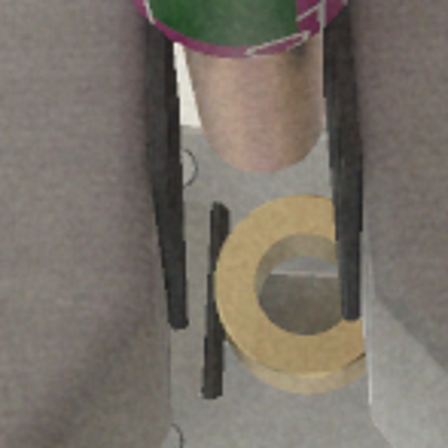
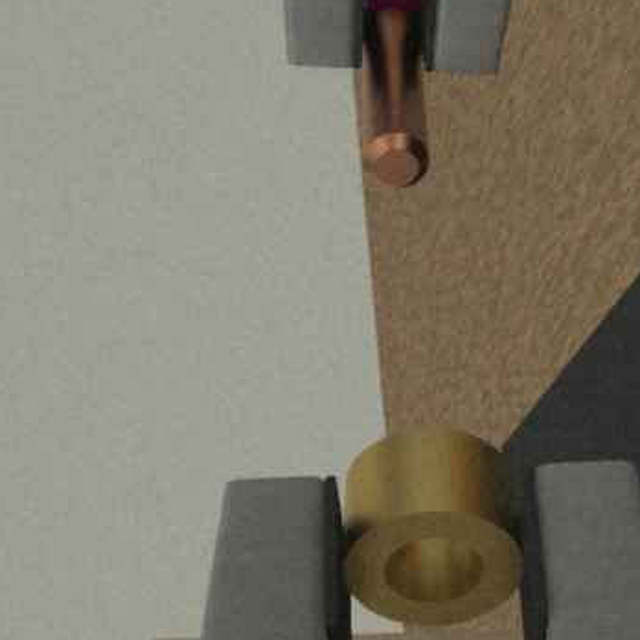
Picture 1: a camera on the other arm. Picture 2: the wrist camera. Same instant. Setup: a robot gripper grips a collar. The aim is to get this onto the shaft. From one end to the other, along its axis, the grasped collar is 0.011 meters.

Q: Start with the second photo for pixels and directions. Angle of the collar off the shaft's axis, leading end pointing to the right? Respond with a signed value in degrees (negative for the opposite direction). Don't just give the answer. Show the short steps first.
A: Leading end at x=429, y=485
10 mm back along its center line: x=433, y=563
If it were straight, that would be at x=433, y=563
The difference has a component of 0.0 px to the right
At about 10.56 px/mm, that's 0.0 / 10.56 = 0.0 mm
Its tail end leans asin(0.0 / 10) = 0° that way
Answer: 0

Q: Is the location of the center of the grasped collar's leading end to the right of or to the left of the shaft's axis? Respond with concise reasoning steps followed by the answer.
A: Leading end at x=429, y=485, shaft at x=396, y=168
Gap along the axis ≈ 57.7 mm
Pushed straight on, it lands at x=411, y=162
Its miss has a component of 15.3 px to the right
Scale that way ≈ 7.58 px/mm
Offset = 15.3 / 7.58 = 2.0 mm
Answer: right

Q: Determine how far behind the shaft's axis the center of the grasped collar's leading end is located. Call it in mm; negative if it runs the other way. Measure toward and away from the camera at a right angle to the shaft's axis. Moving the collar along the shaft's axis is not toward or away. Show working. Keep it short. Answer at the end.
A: The second photo: leading end at x=429, y=485, shaft at x=396, y=168
The first photo: leading end at x=305, y=283, shaft at x=263, y=115
Let g be the gap along the axis, d the offset away from the second photo's camera, and s the offset to the right in the second photo
s ≈ 2.0 mm
In the second photo it looks 31.7 mm out along the axis: 0.56 g + 0.83 d - 0.01 s = 31.7
In the first photo it looks 15.8 mm out along the axis: 0.26 g - 0.95 d + 0.16 s = 15.8
Solving: g = 57.5 mm, d = -0.6 mm
Answer: -0.6
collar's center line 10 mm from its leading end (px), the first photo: x=306, y=303
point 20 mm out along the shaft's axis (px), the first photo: x=271, y=181
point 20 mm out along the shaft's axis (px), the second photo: x=400, y=261
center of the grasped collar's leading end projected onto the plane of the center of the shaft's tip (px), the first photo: x=291, y=127
